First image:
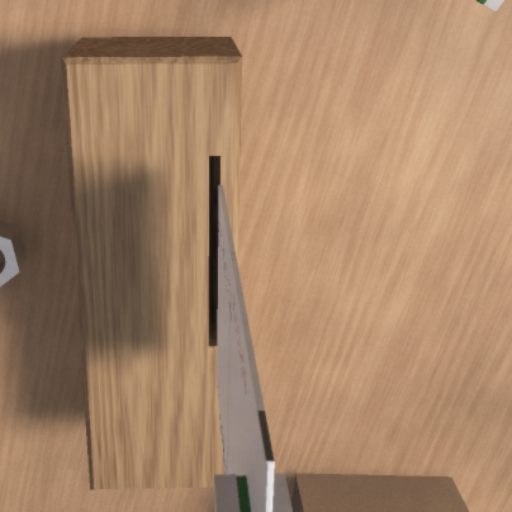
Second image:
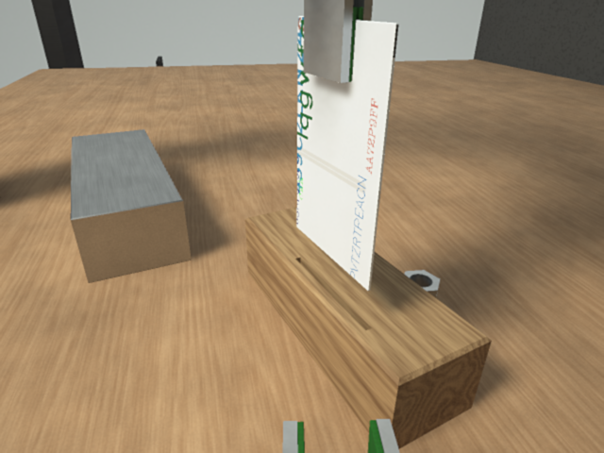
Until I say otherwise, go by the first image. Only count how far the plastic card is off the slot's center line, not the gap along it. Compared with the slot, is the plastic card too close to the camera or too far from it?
Too far

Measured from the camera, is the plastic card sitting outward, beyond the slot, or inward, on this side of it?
Outward
